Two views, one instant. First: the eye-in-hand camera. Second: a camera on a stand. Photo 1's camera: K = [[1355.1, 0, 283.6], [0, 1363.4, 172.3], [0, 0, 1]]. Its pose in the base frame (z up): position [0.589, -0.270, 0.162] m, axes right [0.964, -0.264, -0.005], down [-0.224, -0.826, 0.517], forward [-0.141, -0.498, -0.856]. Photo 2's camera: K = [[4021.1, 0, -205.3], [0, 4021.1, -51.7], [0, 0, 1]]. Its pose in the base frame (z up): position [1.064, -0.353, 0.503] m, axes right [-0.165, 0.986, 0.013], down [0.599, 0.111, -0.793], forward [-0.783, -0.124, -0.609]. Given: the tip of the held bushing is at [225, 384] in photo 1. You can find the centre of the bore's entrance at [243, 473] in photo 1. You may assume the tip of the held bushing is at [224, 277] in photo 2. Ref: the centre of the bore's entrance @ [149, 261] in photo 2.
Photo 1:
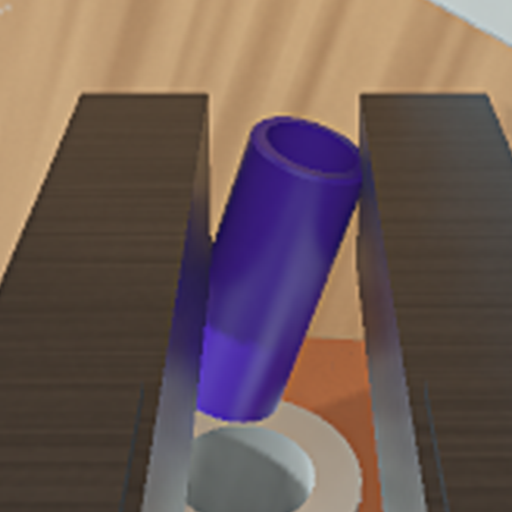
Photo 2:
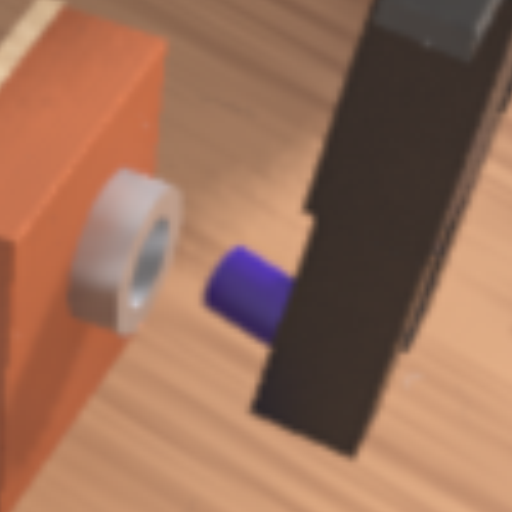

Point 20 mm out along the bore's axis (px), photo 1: [252, 331]
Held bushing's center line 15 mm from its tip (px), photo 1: [266, 270]
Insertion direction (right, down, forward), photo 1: [-0.06, 0.85, 0.52]
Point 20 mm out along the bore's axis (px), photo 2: [259, 300]
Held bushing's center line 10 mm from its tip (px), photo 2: [272, 307]
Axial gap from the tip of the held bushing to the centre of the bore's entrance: 12.6 mm
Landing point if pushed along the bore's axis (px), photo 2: [155, 253]
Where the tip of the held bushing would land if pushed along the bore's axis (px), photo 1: [221, 471]

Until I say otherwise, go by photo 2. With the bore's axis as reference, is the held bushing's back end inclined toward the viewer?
Yes

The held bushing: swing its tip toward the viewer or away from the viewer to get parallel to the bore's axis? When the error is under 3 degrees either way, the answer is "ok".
Toward

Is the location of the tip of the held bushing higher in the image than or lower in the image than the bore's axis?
Higher

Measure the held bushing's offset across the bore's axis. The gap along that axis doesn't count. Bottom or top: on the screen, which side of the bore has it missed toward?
top

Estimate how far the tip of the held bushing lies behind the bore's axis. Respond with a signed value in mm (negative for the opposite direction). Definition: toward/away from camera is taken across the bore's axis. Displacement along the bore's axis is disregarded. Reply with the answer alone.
1.9

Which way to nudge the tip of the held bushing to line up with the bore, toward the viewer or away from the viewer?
Toward

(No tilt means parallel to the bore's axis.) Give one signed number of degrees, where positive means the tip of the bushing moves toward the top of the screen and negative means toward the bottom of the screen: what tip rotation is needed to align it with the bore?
-12

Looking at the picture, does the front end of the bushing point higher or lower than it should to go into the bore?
higher

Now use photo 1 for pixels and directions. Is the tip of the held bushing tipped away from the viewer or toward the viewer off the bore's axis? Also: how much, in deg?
3 degrees toward
